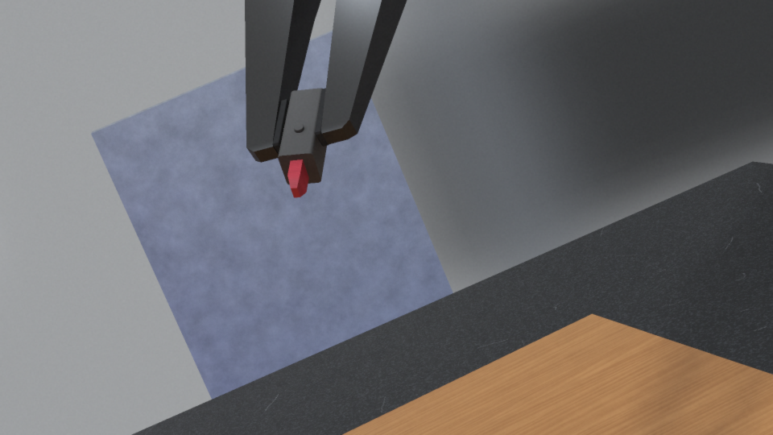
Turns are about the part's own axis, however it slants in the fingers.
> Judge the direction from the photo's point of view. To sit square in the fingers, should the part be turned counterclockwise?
Yes
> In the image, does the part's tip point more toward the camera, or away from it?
Toward
